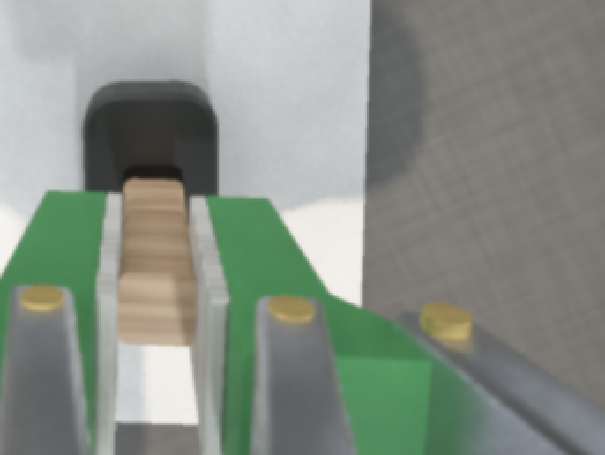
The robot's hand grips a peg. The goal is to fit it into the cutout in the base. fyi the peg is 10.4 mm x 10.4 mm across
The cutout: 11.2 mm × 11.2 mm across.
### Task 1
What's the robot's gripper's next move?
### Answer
It's lined up and straight, so slide it straight in.
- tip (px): (153, 207)
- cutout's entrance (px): (153, 193)
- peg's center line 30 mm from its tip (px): (156, 284)
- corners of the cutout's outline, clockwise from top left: (122, 165), (183, 165), (183, 222), (124, 221)
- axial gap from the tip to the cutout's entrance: 6 mm
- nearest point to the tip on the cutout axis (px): (153, 205)
